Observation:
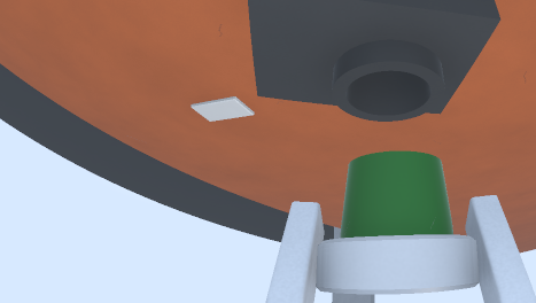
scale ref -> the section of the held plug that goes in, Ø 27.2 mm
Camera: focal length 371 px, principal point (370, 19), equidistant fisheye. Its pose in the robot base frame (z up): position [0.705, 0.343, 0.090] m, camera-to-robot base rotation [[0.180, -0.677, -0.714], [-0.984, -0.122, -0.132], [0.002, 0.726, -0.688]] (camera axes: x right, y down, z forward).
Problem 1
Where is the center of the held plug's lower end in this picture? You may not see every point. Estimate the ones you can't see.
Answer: (395, 166)

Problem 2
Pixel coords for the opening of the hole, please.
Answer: (388, 95)

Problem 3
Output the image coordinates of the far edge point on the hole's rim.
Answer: (389, 115)

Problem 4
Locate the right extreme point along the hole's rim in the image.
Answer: (430, 93)

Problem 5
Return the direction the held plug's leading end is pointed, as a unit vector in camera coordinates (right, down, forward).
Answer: [0.00, -0.76, 0.65]

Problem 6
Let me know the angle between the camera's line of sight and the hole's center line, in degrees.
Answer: 58

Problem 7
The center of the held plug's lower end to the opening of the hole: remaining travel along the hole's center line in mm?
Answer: 28.9 mm

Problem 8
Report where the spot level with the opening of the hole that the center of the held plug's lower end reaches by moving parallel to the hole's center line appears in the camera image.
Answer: (391, 77)

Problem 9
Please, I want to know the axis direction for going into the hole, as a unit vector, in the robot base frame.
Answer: [0.00, 0.00, -1.00]

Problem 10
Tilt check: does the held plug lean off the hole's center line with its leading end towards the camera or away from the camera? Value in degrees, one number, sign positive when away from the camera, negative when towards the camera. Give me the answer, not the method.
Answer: -3

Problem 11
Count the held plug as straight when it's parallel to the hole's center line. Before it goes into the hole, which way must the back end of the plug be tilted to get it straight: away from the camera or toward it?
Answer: The back end must be tilted 3° toward the camera.

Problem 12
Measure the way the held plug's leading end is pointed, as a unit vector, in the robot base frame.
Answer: [0.05, 0.00, -1.00]

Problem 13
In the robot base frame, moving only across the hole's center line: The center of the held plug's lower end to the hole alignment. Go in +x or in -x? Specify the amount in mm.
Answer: 10.4 mm -x

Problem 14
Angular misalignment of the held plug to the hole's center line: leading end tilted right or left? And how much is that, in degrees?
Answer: 0°

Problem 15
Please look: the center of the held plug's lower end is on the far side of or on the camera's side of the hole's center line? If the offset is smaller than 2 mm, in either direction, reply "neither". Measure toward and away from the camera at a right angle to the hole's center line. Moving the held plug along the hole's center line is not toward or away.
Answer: Camera's side

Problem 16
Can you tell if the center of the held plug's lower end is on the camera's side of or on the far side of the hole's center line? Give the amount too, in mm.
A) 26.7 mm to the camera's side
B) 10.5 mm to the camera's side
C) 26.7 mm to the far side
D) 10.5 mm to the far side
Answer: B

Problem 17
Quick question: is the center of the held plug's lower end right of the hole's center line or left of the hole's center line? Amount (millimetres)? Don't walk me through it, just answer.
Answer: 1.1 mm right

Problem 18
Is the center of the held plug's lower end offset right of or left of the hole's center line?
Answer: Right

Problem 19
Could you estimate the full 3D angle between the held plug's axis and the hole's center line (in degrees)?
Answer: 3
